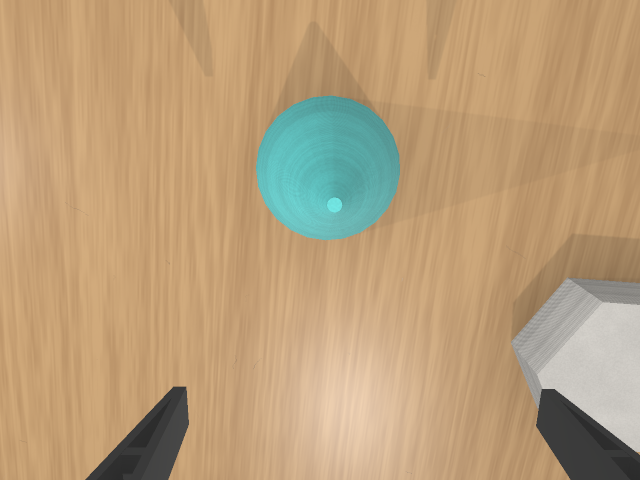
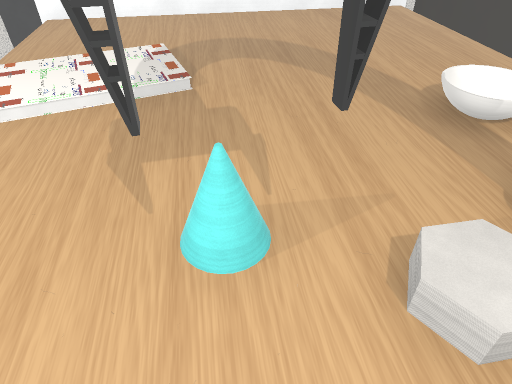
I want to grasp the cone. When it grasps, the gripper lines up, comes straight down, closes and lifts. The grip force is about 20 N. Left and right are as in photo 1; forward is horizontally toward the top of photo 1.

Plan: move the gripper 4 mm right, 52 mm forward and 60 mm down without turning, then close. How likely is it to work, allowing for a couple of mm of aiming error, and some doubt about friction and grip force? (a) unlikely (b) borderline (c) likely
b

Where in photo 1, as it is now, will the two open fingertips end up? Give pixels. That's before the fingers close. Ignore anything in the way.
[232, 163] and [489, 166]

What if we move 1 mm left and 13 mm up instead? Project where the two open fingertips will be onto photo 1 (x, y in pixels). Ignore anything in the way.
[170, 440] and [562, 442]

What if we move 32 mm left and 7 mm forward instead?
[52, 381] and [410, 383]
